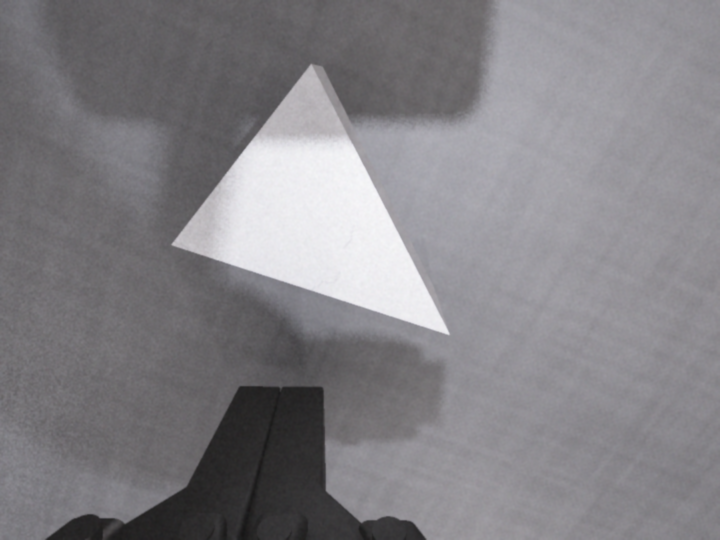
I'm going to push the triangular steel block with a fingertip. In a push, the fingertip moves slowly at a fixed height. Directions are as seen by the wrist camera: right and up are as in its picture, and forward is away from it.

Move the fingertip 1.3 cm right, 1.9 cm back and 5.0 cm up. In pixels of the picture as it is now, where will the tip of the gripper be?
[343, 175]

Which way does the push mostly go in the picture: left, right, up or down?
up

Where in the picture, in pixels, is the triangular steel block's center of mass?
[319, 207]

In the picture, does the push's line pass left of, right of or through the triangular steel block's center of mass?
Right of it

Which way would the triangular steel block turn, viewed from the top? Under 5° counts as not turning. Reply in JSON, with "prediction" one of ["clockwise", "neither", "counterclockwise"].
{"prediction": "counterclockwise"}
